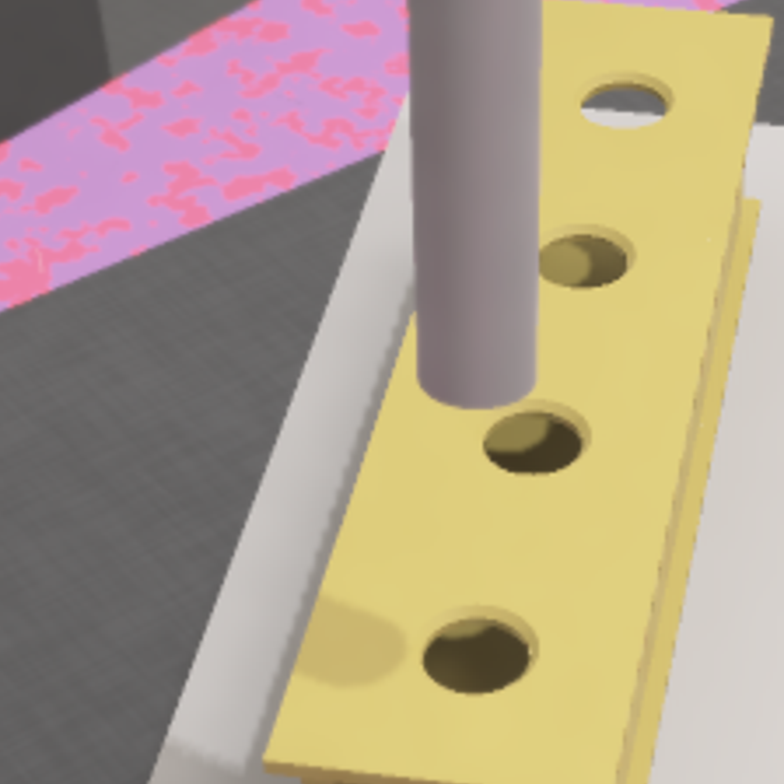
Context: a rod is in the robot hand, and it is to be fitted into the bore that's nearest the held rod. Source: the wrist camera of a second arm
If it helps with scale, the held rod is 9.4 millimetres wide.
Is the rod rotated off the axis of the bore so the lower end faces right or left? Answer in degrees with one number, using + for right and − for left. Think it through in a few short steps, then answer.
Lower end at [477, 376]
20 mm back along its center line: [475, 136]
If it were straight, that would be at [467, 151]
The difference has a component of 8.8 px right
At about 13.88 px/mm, that's 8.8 / 13.88 = 0.6 mm
Its upper end leans asin(0.6 / 20) = 2° that way, so its lower end points left
=> -2
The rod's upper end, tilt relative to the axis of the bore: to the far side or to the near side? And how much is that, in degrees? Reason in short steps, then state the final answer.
If it were straight, the rod would be seen about 52° from end-on
It's seen about 58° from end-on
Its upper end leans 58 - 52 = 6° to the far side, so its lower end points to the near side
=> 6° to the far side
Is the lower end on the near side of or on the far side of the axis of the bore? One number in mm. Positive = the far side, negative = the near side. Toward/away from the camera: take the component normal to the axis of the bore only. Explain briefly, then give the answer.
Lower end at [477, 376], bore at [475, 648]
Gap along the axis ≈ 32.5 mm
Pushed straight in, it lands at [490, 671]
Its miss has a component of 23.7 px to the near side
Scale that way ≈ 7.91 px/mm
Offset = 23.7 / 7.91 = 3.0 mm
=> -3.0
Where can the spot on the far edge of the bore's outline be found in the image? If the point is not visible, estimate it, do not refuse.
[473, 611]
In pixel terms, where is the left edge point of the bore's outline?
[421, 651]
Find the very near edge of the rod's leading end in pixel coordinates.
[479, 409]
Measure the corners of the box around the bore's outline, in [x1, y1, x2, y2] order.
[421, 611, 529, 687]
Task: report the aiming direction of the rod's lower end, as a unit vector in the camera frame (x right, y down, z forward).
[-0.02, 0.70, 0.71]
